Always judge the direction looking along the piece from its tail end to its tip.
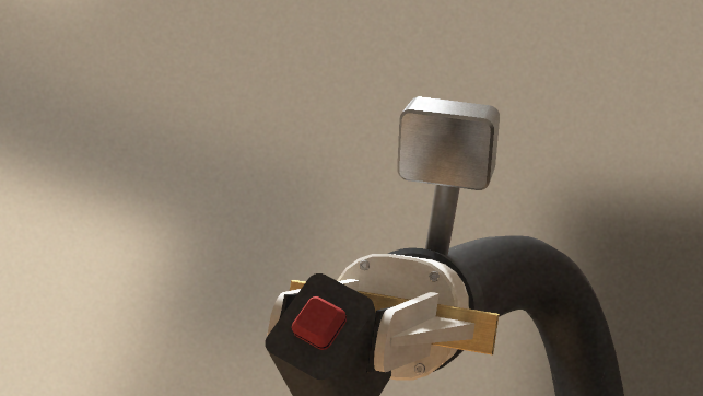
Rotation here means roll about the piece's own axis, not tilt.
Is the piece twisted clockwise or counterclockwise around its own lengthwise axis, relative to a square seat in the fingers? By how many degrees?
19° counterclockwise
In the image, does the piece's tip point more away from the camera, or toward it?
toward
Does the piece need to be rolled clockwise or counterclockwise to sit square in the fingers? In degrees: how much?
19° clockwise
